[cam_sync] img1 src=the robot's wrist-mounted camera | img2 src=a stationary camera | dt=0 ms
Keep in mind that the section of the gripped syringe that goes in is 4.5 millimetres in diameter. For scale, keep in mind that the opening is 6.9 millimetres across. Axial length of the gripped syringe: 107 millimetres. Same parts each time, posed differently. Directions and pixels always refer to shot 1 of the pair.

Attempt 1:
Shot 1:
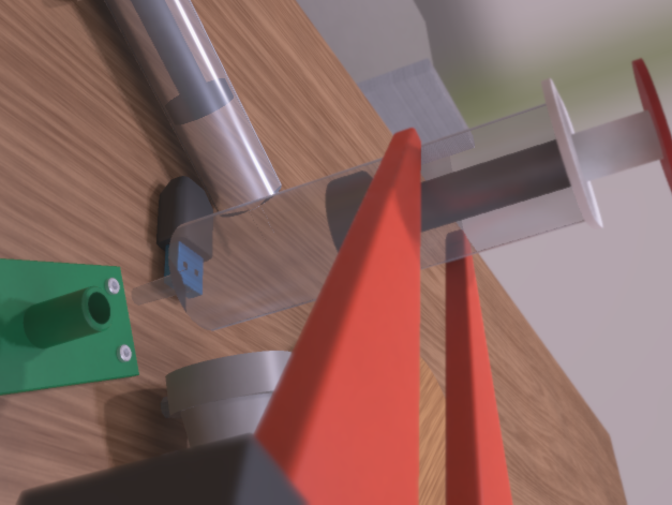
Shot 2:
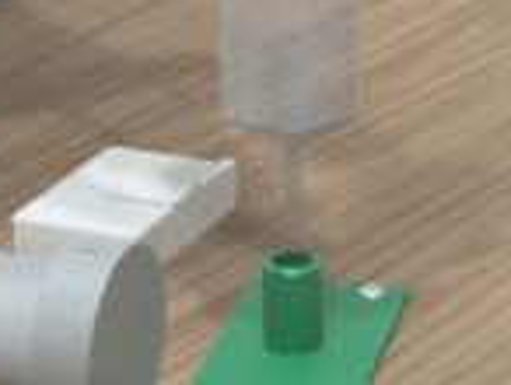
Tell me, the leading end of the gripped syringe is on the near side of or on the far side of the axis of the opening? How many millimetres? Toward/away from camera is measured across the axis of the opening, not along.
near side, 2 mm
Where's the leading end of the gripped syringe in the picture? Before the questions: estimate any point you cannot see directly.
[136, 296]
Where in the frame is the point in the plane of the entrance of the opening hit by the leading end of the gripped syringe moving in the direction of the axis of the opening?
[94, 309]

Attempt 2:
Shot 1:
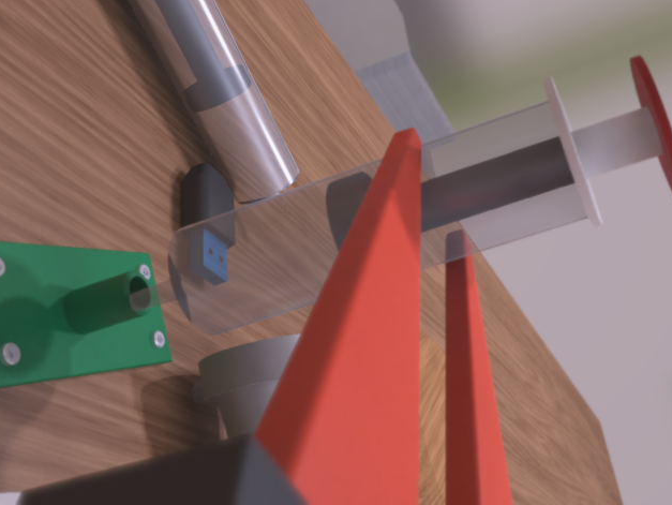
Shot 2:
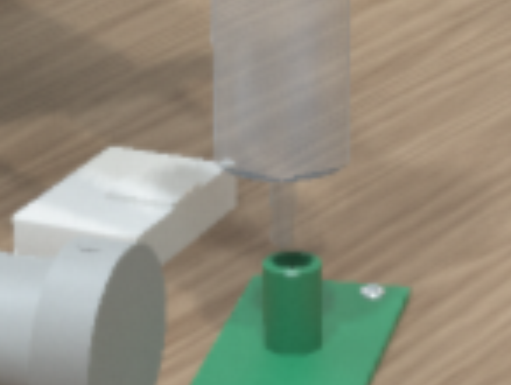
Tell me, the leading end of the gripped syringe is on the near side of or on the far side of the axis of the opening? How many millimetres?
near side, 5 mm
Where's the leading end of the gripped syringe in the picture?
[134, 302]
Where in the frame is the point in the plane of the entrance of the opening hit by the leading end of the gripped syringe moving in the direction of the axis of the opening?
[130, 303]

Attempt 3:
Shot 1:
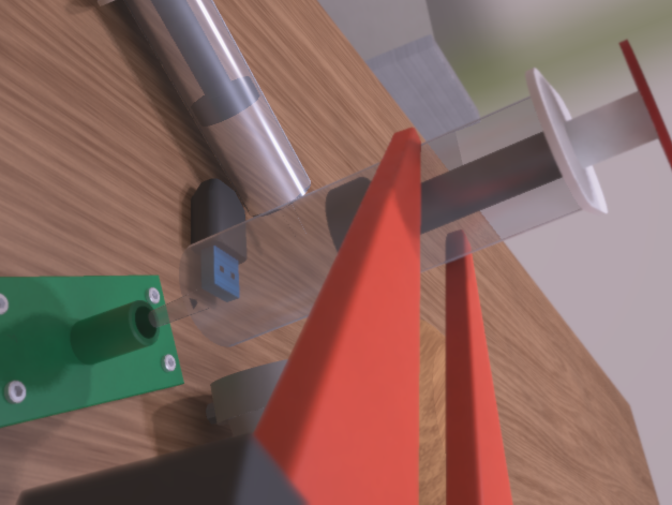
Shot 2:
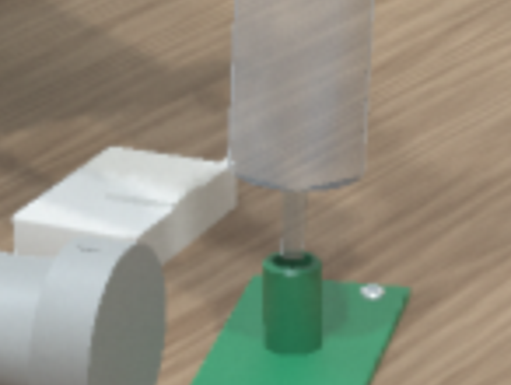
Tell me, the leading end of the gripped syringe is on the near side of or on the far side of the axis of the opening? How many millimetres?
far side, 1 mm
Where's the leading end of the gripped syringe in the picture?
[154, 319]
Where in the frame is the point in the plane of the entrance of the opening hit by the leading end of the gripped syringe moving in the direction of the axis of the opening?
[149, 320]

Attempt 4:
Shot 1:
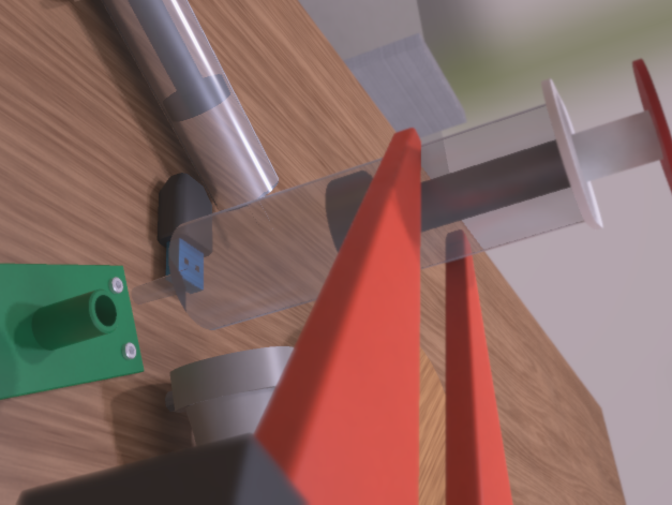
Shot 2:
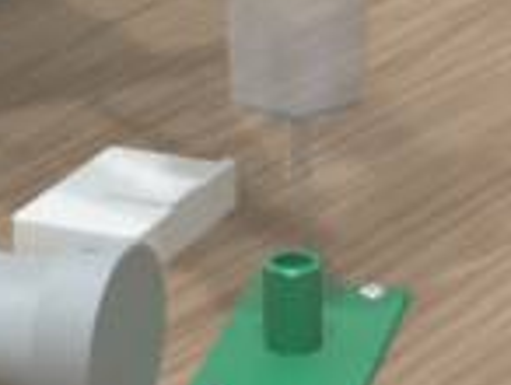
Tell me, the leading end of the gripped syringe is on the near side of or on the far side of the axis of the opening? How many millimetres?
near side, 5 mm
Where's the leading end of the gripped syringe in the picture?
[137, 295]
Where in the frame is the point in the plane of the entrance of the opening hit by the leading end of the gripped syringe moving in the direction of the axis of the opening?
[88, 310]

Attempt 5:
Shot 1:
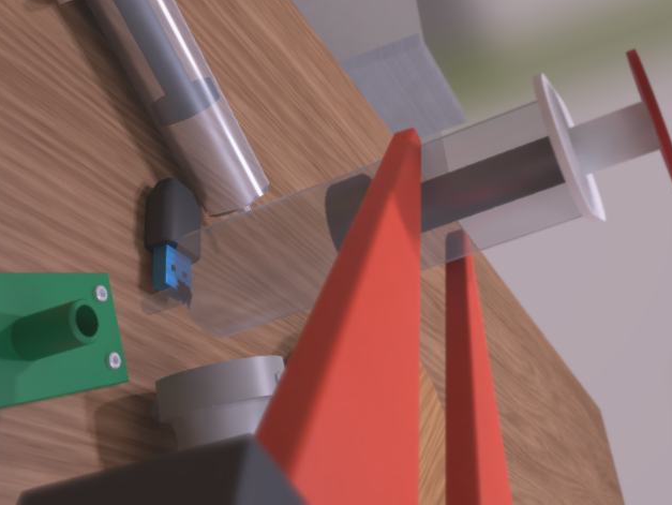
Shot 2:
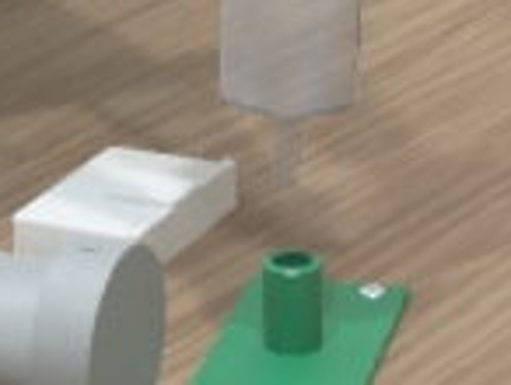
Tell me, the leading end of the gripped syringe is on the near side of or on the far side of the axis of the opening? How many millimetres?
far side, 1 mm
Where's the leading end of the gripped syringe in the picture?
[146, 306]
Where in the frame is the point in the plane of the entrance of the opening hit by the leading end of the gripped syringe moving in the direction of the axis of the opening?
[91, 323]

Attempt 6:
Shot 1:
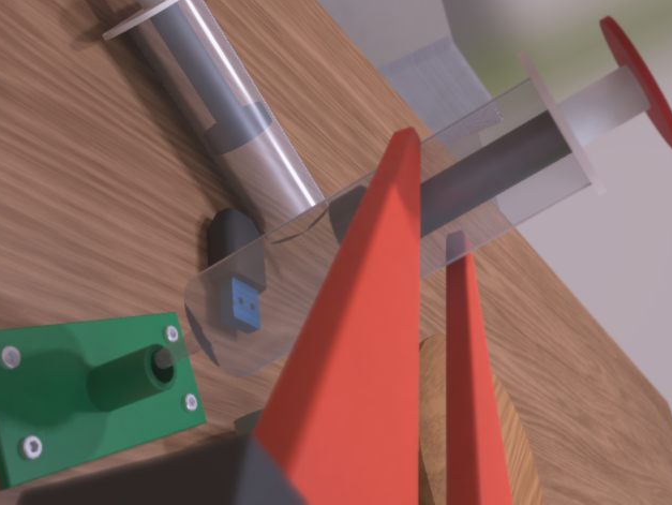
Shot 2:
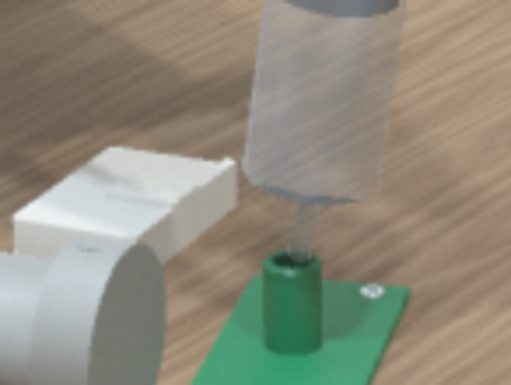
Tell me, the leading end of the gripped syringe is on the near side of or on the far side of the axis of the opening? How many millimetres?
near side, 1 mm
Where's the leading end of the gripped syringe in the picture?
[160, 360]
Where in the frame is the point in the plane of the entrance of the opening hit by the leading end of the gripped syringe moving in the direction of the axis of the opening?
[158, 361]
